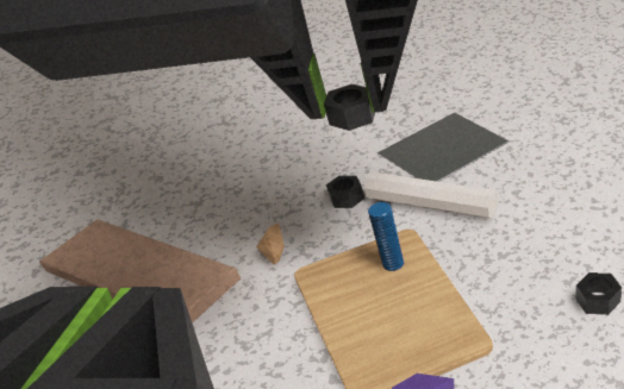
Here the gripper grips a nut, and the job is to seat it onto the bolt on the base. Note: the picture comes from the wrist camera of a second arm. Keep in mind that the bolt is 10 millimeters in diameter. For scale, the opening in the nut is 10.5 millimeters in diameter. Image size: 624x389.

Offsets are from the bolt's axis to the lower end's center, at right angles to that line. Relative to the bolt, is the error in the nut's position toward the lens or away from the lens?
Toward the lens
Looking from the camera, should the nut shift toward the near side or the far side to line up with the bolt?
Far side
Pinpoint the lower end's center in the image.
(353, 118)
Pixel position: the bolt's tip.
(379, 208)
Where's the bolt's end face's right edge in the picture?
(390, 206)
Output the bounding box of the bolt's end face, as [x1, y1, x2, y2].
[367, 201, 391, 215]
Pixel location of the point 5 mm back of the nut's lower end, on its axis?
(350, 105)
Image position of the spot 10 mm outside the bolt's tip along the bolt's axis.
(374, 188)
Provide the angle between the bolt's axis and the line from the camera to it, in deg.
55°
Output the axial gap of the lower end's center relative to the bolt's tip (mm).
42.7 mm
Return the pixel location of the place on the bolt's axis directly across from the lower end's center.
(355, 113)
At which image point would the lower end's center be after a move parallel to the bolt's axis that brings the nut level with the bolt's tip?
(377, 213)
